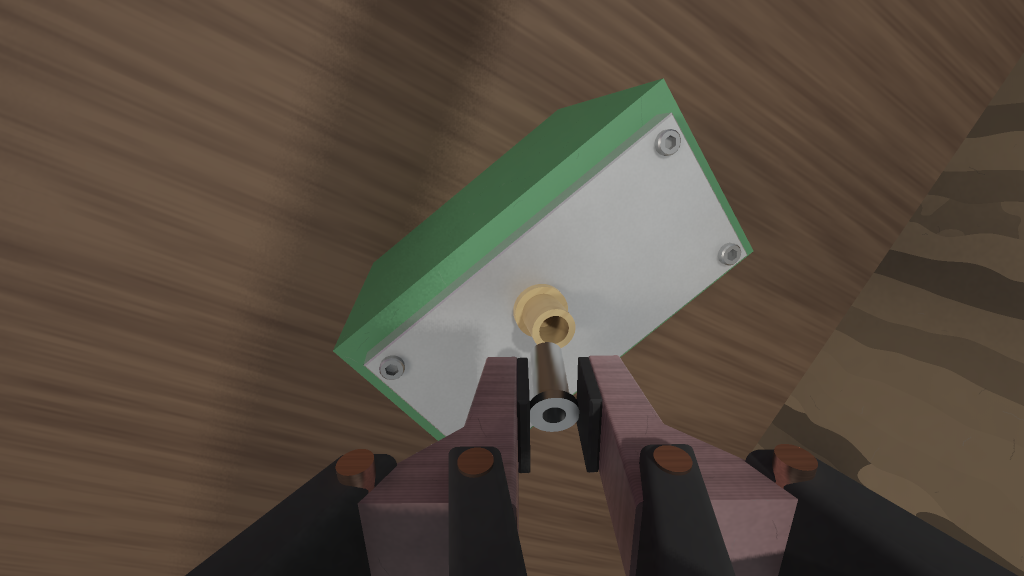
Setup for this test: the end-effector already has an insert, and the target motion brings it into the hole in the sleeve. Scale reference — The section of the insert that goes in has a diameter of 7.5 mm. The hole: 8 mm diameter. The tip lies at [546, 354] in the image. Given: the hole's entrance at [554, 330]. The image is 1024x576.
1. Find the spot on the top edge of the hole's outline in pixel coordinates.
[554, 315]
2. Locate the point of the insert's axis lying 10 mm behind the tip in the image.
[550, 386]
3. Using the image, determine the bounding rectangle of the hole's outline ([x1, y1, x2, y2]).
[539, 315, 568, 344]
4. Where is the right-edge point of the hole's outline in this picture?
[568, 328]
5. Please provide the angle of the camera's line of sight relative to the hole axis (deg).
30
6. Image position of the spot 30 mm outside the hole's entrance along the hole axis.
[600, 396]
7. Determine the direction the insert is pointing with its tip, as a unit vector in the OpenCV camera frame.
[-0.03, -0.54, 0.84]
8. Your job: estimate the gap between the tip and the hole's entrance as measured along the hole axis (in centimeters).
0.97
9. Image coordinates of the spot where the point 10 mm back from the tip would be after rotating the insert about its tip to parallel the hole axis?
[559, 376]
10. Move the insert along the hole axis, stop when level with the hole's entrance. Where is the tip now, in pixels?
[535, 336]
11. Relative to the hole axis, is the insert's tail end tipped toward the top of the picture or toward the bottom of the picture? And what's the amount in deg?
15° down
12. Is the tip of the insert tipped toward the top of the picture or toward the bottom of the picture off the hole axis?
Up
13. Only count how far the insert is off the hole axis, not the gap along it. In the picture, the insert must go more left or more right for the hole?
More right
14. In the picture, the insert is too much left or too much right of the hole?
Too much left
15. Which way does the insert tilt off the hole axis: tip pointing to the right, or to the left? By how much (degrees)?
10° right
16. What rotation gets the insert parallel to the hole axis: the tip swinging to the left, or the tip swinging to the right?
Left
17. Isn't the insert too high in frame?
No
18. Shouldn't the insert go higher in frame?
Yes
